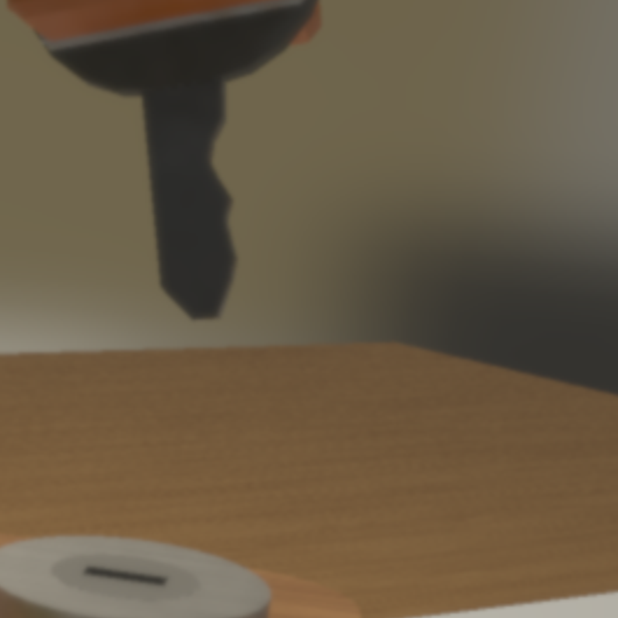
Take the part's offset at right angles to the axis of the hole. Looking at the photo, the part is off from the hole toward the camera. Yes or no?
No
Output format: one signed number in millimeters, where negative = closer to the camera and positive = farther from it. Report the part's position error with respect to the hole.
1.6
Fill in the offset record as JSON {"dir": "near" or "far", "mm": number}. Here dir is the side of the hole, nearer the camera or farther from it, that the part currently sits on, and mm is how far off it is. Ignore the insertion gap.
{"dir": "far", "mm": 1.6}
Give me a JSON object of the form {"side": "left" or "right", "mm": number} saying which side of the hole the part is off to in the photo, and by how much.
{"side": "right", "mm": 4.4}
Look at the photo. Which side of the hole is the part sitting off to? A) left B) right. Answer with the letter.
B
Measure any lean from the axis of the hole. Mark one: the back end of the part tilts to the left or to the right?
left
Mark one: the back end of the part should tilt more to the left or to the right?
right
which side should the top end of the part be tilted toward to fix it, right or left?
right
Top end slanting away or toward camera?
away
